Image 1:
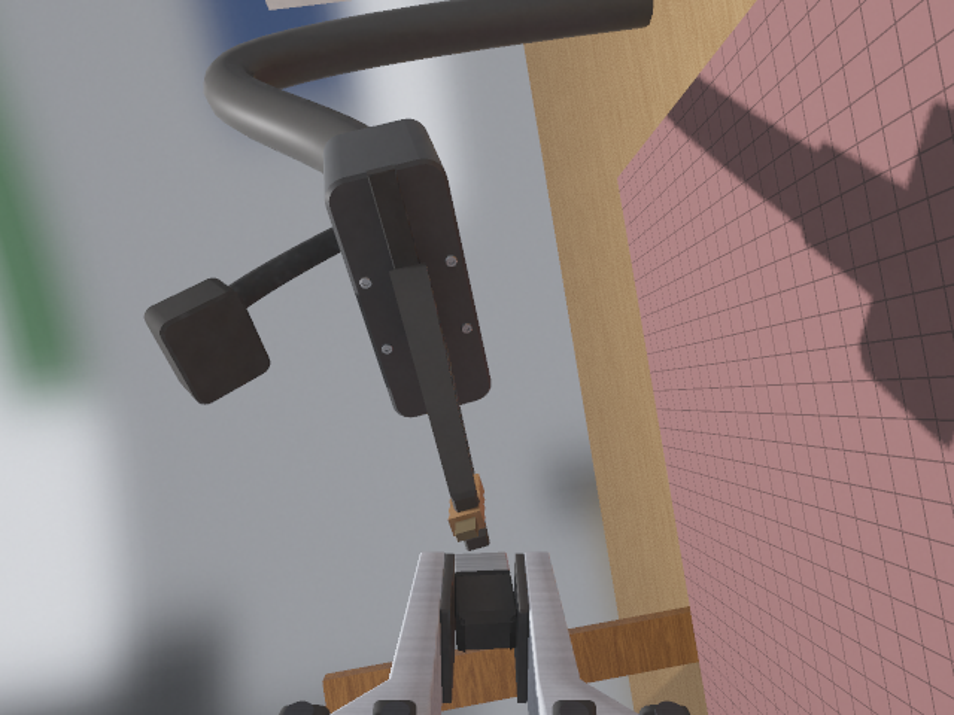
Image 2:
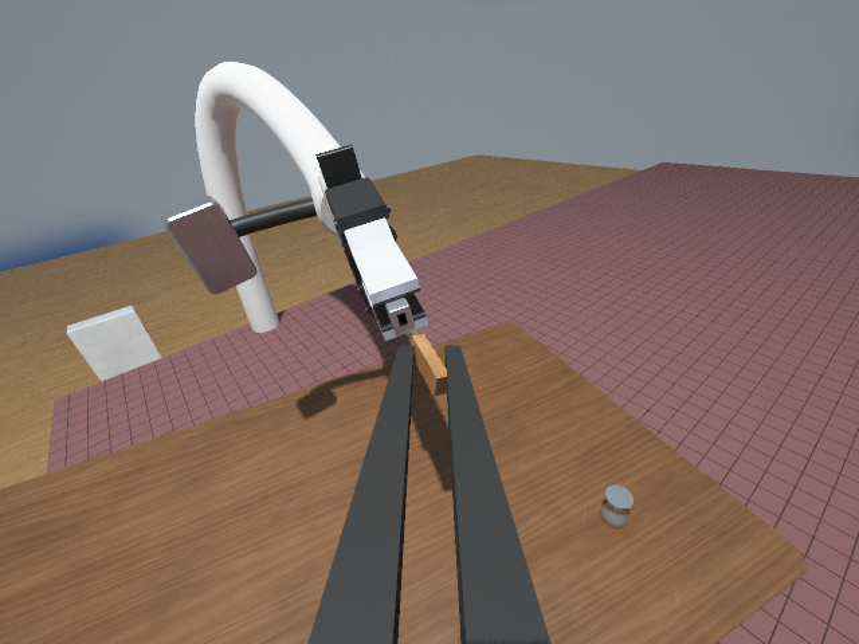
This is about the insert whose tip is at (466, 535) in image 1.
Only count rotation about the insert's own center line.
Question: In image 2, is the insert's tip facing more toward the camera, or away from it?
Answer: Away
